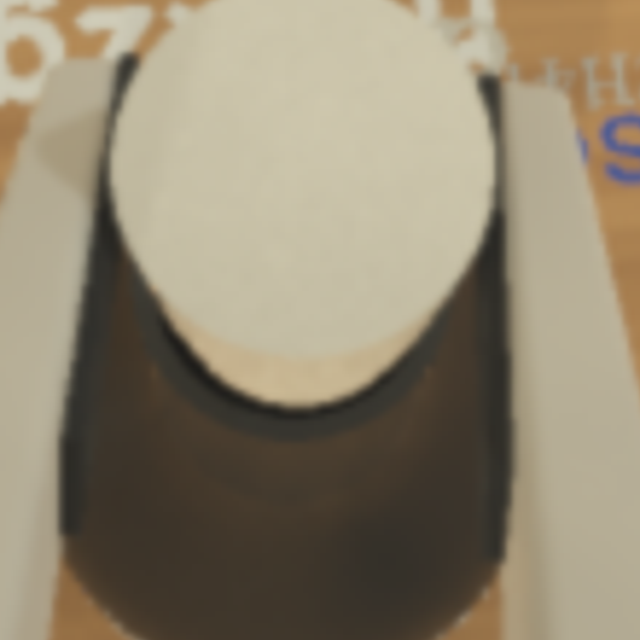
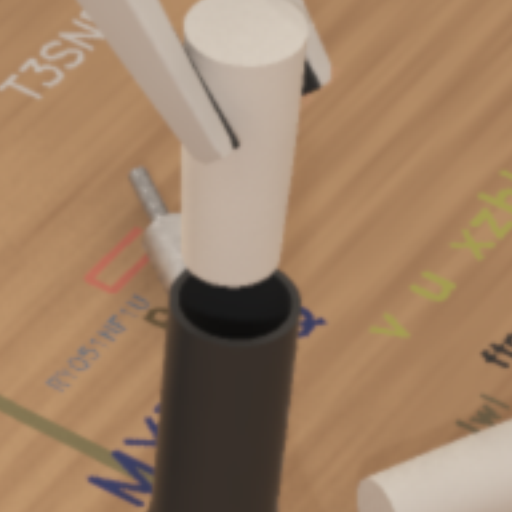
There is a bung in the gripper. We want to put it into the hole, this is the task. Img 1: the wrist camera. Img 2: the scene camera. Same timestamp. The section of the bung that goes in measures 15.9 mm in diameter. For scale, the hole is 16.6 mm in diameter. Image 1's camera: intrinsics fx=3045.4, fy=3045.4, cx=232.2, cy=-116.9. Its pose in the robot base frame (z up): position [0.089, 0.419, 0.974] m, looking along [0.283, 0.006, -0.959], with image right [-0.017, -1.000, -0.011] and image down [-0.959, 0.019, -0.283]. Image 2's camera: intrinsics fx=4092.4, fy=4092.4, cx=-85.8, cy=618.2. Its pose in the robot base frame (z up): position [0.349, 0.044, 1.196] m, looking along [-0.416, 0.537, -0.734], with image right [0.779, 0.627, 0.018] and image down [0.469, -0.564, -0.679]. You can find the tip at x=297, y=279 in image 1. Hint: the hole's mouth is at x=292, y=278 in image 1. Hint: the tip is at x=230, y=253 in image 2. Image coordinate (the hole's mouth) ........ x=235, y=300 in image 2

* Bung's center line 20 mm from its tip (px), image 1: x=299, y=229
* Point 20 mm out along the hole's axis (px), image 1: x=295, y=219
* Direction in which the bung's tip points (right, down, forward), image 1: [0.02, 0.25, 0.97]
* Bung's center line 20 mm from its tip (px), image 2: x=238, y=144
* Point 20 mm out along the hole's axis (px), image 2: x=245, y=196
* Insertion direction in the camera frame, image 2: [-0.02, 0.68, 0.73]
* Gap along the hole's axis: 8.5 mm
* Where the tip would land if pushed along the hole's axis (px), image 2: x=226, y=297
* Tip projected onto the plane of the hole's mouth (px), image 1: x=296, y=301
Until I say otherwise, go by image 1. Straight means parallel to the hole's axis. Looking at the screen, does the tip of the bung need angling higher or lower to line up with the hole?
Lower
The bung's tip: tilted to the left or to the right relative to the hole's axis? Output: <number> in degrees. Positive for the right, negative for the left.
0
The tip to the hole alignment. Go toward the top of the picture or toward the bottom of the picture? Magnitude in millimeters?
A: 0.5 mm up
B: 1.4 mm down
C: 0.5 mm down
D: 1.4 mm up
D
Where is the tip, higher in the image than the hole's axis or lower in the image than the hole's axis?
Lower
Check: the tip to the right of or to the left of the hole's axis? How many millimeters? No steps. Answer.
0.2 mm right
